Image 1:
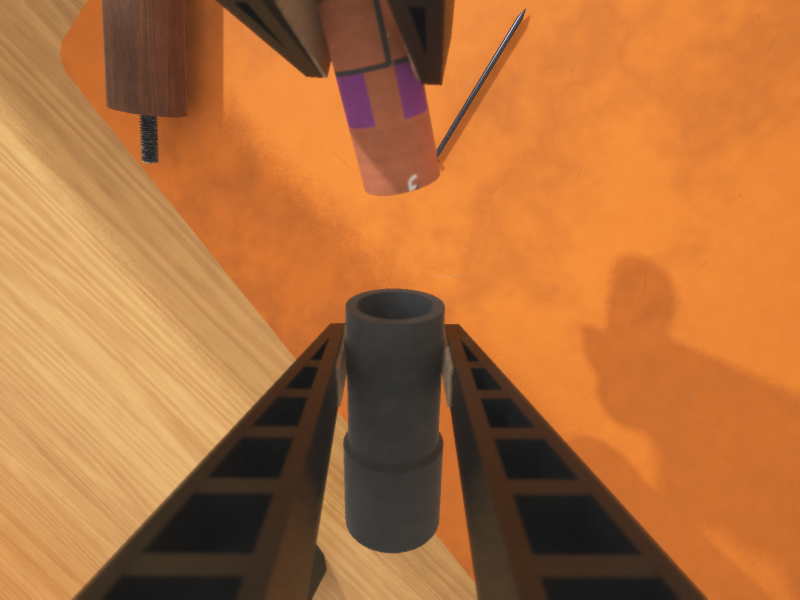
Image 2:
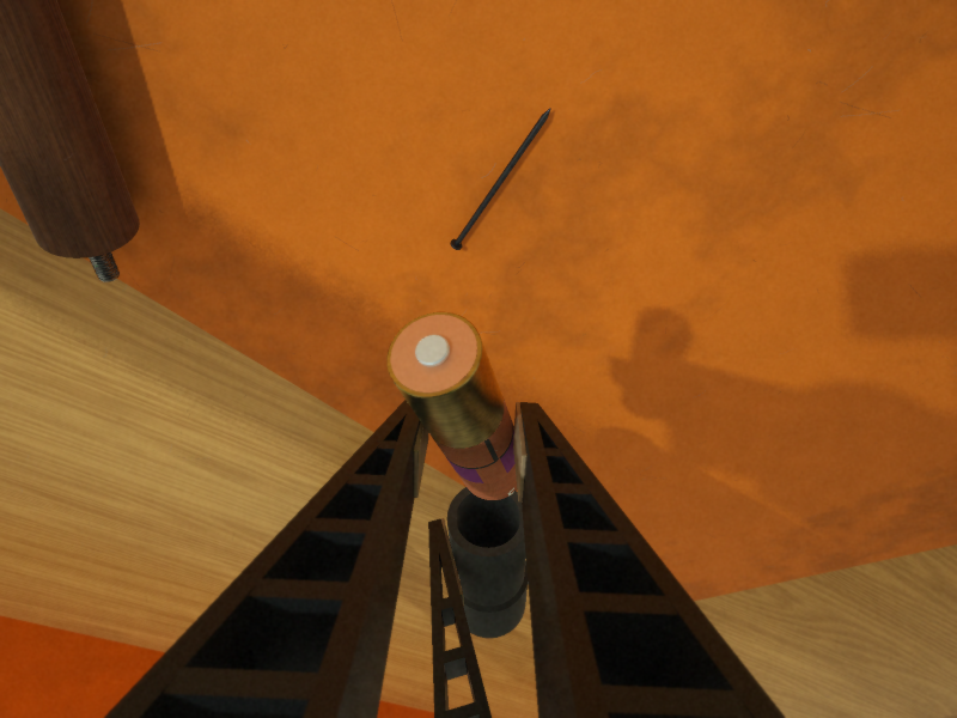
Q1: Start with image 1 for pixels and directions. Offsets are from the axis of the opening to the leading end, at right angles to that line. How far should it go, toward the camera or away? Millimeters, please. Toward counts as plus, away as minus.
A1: -2 mm
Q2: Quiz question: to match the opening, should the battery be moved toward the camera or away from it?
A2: Away from it
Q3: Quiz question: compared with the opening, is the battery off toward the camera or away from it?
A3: Toward it
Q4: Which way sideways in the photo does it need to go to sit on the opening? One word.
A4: left
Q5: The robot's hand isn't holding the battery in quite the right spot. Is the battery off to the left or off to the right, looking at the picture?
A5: It's off to the right.
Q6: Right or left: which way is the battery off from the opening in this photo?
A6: It's off to the right.
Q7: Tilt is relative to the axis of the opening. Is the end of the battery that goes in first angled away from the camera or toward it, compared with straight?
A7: away
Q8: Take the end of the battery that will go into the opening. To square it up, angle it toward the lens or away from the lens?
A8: Toward the lens
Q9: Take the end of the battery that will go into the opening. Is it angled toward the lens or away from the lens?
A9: Away from the lens
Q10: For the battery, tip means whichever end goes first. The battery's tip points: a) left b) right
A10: b
